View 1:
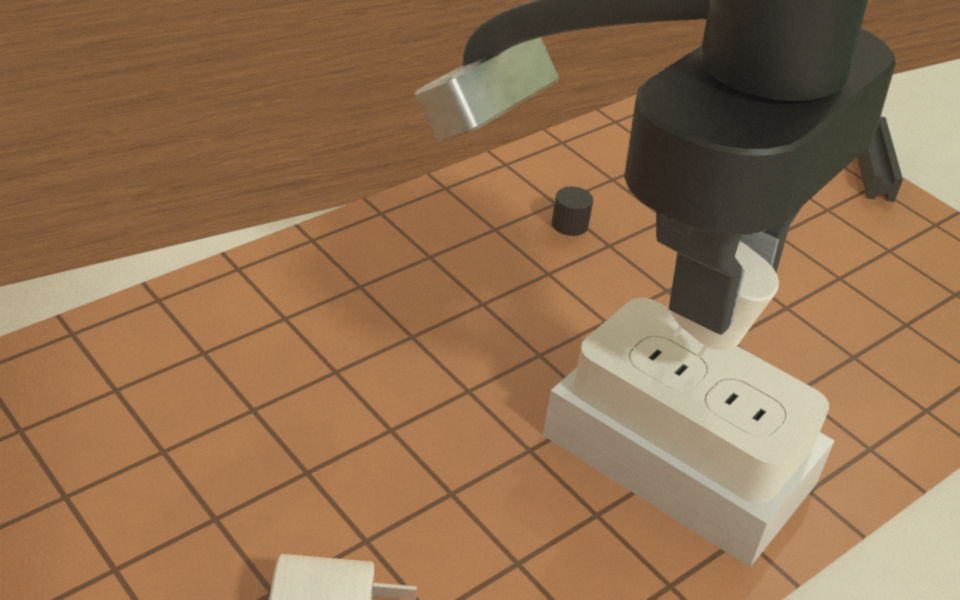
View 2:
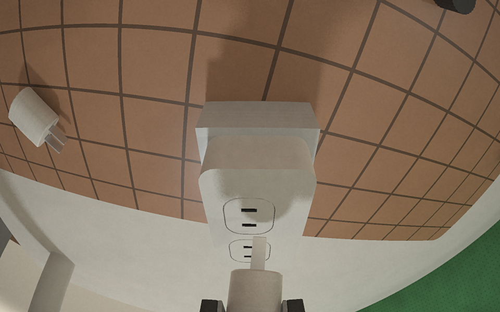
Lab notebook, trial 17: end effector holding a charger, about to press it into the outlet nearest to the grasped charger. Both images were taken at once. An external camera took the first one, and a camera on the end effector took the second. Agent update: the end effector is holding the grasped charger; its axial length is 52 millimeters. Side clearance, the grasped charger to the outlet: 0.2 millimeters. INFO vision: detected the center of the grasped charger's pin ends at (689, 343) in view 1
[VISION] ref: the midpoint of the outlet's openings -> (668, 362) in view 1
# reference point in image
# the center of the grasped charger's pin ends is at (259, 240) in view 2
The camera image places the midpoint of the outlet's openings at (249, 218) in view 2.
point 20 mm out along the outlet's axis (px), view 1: (677, 326)
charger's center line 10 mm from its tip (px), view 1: (699, 329)
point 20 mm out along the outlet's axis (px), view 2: (248, 253)
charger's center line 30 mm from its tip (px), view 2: (254, 301)
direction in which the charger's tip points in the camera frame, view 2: [0.09, -0.81, 0.58]
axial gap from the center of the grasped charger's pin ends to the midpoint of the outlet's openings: 10 mm
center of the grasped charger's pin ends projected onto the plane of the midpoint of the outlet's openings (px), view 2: (259, 223)
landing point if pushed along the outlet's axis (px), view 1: (684, 361)
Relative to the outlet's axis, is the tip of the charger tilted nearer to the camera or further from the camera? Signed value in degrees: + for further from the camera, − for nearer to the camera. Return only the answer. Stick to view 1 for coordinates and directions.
+9
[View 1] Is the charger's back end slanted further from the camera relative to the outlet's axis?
no
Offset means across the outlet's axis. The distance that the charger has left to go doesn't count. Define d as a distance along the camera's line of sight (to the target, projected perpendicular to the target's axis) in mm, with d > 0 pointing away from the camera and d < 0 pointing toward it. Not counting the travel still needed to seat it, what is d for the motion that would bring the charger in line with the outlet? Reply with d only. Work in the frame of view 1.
-3
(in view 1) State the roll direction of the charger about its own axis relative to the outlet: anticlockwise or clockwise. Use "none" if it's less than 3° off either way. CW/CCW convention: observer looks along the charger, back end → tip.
none
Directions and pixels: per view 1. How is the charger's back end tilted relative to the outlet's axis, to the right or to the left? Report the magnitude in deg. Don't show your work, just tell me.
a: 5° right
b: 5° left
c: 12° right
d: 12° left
c
